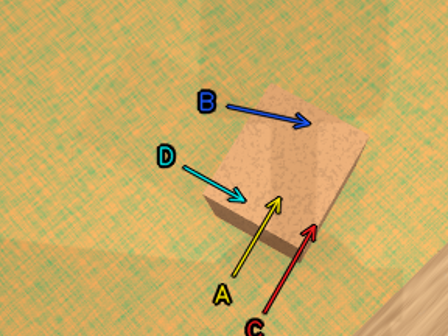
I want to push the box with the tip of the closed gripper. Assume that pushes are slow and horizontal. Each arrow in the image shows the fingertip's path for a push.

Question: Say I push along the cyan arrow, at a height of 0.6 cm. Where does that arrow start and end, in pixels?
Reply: From (184, 167) to (243, 200)

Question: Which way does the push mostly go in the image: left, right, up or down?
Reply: right

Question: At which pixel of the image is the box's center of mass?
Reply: (286, 178)

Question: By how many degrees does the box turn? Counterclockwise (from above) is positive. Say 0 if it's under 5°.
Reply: 36
